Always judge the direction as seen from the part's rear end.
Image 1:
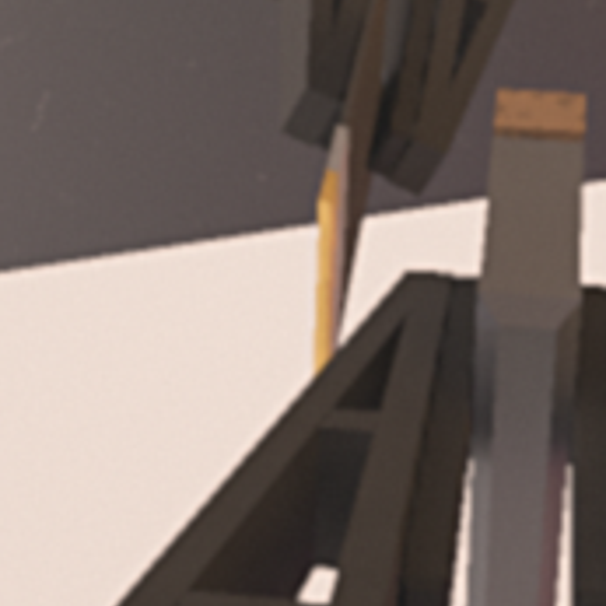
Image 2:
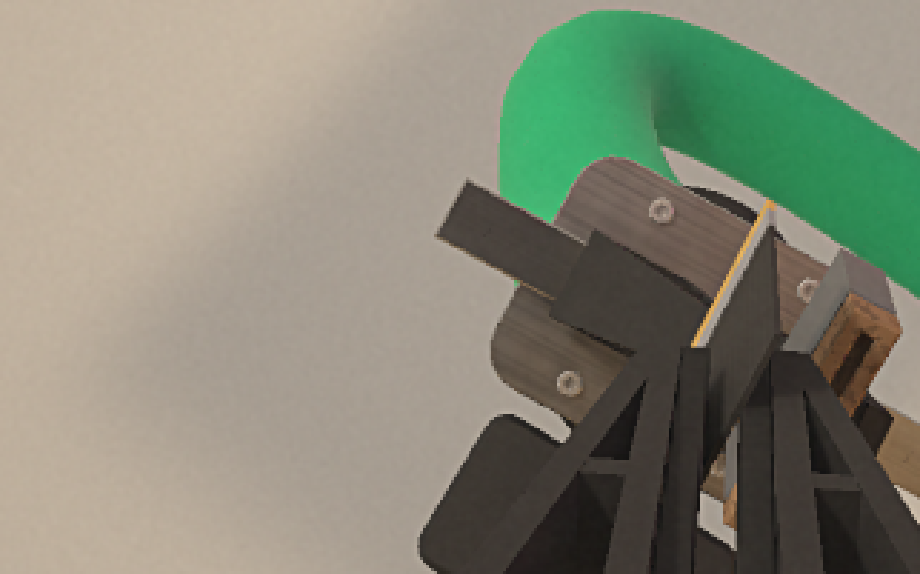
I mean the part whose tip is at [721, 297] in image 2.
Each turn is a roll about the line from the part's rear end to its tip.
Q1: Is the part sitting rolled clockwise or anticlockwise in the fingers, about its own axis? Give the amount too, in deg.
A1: Clockwise, 24 deg
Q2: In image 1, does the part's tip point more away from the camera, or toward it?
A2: Toward
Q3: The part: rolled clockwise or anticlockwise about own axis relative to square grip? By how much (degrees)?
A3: Clockwise, 24 deg
